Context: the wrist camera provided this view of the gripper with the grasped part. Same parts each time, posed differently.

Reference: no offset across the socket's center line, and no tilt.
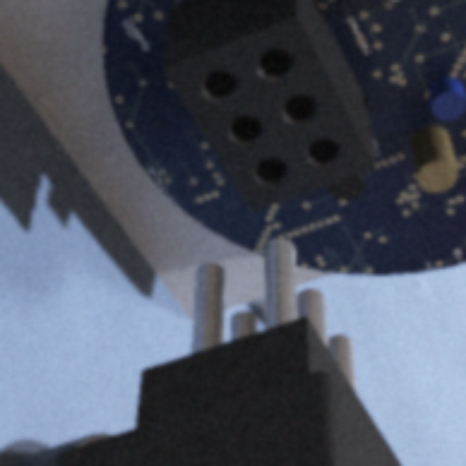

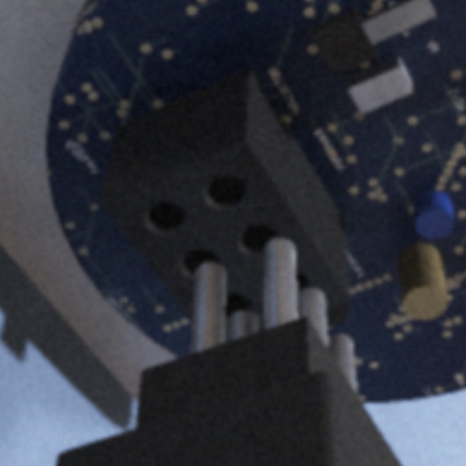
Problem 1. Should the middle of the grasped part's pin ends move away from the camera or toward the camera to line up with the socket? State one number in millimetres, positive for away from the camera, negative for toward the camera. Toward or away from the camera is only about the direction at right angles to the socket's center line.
+2.2

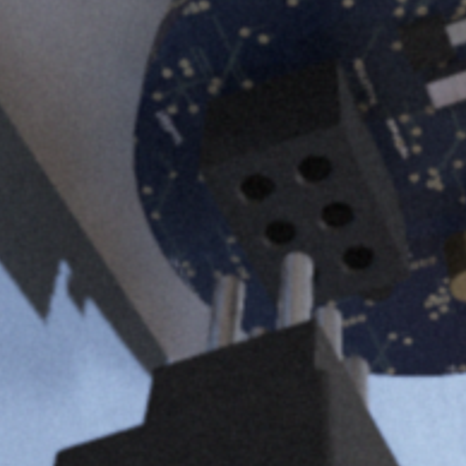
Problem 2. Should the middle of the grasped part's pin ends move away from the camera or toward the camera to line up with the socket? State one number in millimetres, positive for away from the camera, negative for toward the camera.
+4.4

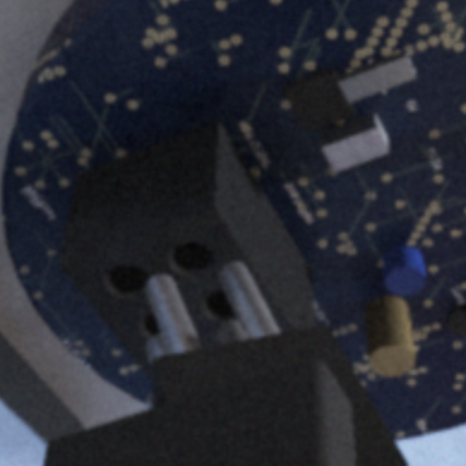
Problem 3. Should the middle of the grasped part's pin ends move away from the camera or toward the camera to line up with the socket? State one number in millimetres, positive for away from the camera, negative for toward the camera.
+2.1

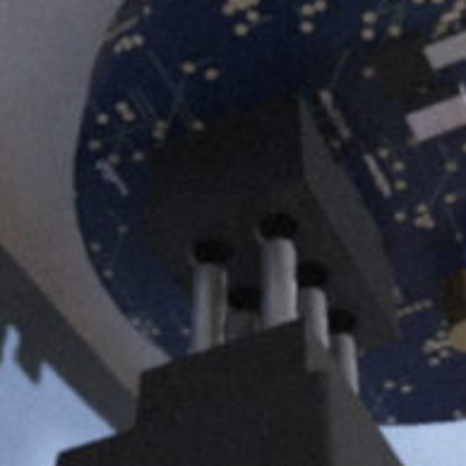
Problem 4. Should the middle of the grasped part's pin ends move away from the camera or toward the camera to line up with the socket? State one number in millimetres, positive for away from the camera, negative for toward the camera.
-0.1

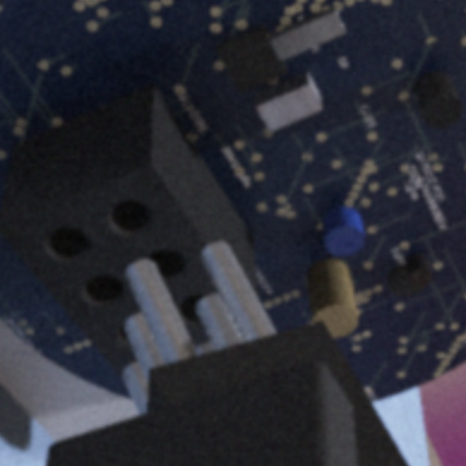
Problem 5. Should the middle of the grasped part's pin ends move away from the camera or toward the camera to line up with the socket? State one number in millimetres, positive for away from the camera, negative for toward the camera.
+3.7

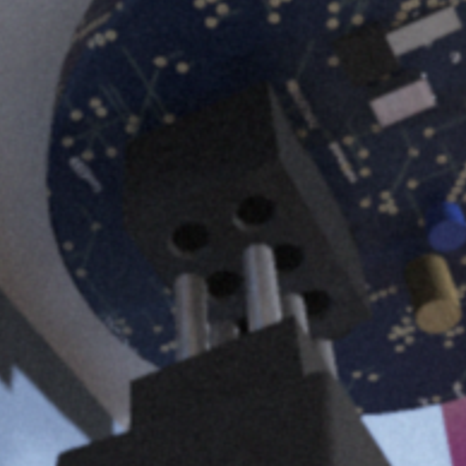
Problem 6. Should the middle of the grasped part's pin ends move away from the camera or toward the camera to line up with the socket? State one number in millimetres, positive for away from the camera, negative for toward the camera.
-0.1

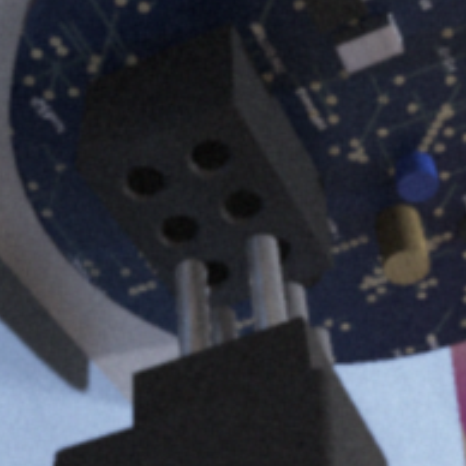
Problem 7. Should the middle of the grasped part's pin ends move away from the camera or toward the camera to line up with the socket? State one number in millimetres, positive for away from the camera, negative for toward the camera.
-3.8
